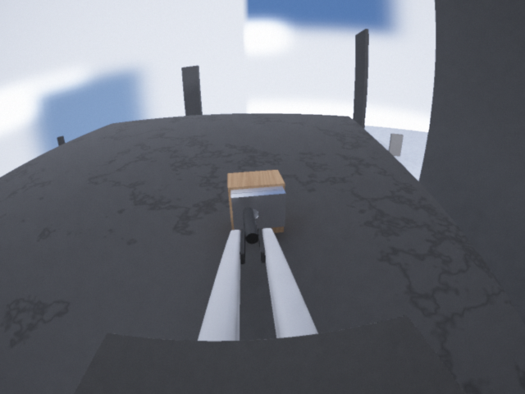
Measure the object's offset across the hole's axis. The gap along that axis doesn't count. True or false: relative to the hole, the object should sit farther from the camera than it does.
True

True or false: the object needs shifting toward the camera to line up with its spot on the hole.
False

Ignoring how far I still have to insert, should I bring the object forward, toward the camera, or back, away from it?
I should bring it back.

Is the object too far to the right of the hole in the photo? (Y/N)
N

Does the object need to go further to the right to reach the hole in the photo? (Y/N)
Y

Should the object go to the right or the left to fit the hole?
It should go to the right.
